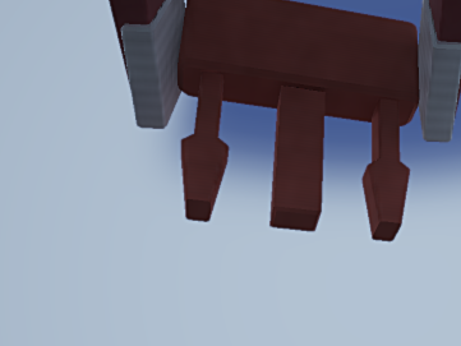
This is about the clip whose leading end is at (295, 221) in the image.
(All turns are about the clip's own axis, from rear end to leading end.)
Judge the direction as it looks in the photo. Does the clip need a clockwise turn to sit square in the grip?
no
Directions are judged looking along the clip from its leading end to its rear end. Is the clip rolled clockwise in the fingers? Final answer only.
yes
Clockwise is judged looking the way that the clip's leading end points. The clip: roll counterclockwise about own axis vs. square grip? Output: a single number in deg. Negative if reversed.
10
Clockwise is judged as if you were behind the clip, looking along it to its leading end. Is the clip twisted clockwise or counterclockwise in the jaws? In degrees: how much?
counterclockwise, 10 degrees
